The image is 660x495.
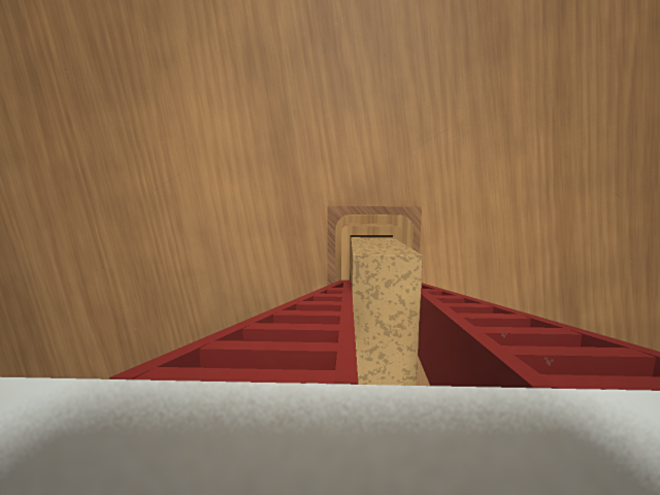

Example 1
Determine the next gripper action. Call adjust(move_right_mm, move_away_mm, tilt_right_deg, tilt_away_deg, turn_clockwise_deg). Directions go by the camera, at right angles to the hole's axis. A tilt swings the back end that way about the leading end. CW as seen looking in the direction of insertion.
adjust(0.3, 0.0, 0, 0, 0)

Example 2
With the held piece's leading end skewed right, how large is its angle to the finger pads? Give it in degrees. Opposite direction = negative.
0

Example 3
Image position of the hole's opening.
(370, 282)

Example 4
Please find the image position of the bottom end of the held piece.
(371, 285)

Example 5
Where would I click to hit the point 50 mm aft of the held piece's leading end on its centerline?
(381, 320)

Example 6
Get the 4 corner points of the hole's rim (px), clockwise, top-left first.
(350, 234), (393, 235), (389, 327), (349, 327)

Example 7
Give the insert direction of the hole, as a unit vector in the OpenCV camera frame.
[0.02, -0.15, 0.99]

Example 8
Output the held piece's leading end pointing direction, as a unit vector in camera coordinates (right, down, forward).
[0.02, -0.15, 0.99]

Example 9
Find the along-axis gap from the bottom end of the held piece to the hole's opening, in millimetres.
7 mm

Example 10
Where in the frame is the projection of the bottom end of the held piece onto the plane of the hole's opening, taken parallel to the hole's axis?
(370, 282)
